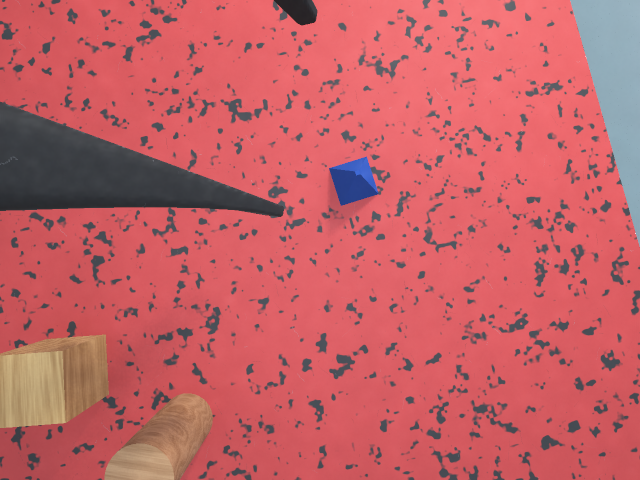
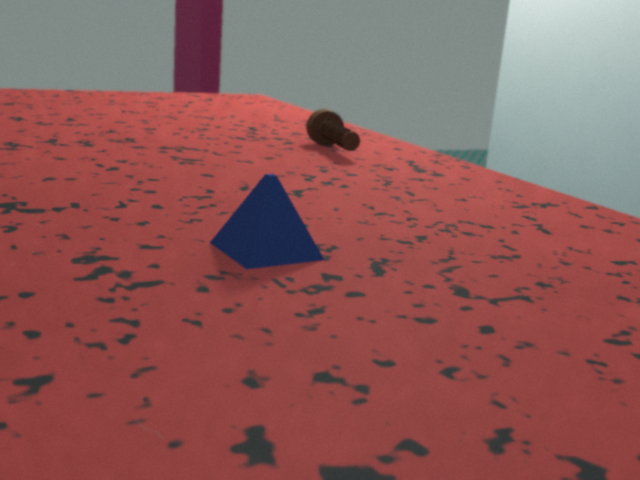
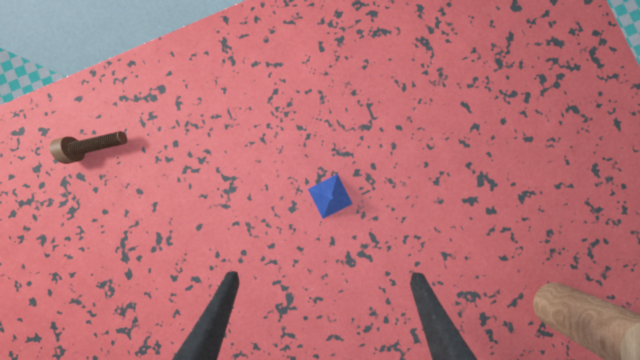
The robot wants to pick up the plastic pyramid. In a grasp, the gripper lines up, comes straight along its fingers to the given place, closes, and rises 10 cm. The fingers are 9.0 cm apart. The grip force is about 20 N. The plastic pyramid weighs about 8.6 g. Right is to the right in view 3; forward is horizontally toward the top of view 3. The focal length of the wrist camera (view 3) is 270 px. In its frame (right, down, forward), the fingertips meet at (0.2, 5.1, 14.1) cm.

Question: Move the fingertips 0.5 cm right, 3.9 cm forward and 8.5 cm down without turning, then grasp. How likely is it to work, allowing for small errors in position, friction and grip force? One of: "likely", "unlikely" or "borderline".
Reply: borderline

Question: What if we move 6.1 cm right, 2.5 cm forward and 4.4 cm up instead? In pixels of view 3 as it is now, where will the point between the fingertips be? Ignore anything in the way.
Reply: (493, 247)

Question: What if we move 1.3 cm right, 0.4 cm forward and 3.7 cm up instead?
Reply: (357, 298)
